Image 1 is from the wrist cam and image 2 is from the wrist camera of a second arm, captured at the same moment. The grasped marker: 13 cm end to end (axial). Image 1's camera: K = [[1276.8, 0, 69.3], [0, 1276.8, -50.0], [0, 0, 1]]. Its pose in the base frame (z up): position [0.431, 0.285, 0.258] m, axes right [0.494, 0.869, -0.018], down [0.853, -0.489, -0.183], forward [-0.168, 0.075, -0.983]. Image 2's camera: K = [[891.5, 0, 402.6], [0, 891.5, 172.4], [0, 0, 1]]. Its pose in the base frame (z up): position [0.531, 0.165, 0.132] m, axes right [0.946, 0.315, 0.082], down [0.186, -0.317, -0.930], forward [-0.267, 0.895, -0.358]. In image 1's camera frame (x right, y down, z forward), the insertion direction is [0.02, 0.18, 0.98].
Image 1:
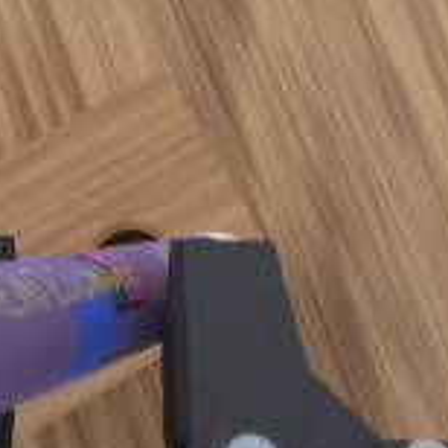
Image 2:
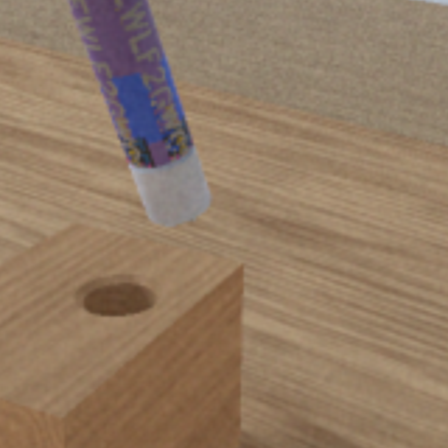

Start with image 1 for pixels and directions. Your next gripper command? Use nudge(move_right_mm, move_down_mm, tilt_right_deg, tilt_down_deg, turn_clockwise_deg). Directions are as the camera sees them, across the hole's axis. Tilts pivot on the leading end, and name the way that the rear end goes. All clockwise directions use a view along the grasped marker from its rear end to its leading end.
nudge(-12.5, 0.7, 18, 0, 0)

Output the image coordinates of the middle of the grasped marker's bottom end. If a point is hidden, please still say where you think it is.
(220, 272)

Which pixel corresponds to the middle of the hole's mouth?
(132, 271)

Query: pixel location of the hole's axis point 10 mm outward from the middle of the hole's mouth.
(134, 275)

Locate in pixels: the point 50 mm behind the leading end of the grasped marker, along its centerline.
(124, 299)

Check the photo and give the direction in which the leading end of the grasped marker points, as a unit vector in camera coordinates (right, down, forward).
[0.32, 0.18, 0.93]

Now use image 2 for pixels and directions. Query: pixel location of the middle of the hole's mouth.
(120, 294)

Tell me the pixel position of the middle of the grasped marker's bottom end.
(181, 210)

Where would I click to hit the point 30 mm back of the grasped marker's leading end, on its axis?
(129, 61)

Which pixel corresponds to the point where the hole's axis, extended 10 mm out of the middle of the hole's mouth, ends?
(118, 243)

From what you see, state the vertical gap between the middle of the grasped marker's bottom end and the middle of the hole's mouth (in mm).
13.0 mm

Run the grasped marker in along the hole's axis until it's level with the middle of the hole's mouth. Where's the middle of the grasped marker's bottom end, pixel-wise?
(182, 274)

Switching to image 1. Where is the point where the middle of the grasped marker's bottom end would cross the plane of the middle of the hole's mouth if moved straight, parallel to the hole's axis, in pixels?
(212, 267)

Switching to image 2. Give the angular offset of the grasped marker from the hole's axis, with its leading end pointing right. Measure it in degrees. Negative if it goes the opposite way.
+16

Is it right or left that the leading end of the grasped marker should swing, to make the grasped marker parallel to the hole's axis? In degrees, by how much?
left, 16°

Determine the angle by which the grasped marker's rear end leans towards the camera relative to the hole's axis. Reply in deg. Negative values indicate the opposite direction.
+8

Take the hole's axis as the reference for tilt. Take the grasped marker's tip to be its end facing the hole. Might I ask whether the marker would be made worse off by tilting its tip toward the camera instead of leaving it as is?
No
